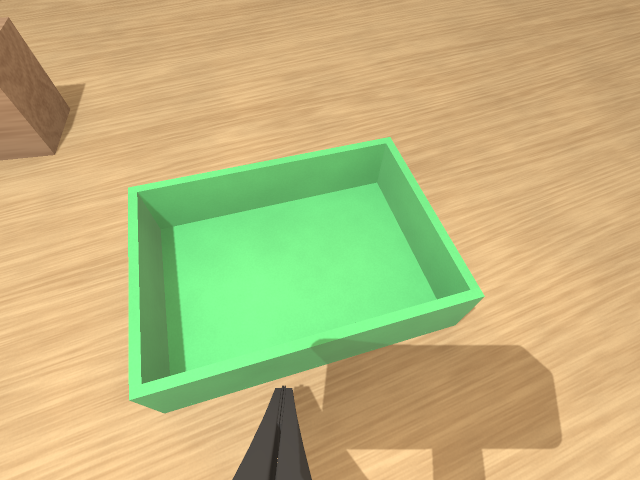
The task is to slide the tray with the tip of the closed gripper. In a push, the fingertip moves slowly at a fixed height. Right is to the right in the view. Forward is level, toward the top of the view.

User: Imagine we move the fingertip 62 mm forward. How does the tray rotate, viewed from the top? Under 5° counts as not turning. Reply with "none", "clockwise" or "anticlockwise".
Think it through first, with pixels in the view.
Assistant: The push goes from [284, 400] to [291, 253].
In the view, it goes mostly up.
The center of mass is at [293, 262]. Projected to the push's height, it's at [292, 253].
The push's line passes through the center of mass.
Pushing up, through the center of mass, slides it with almost no turn.
Answer: none
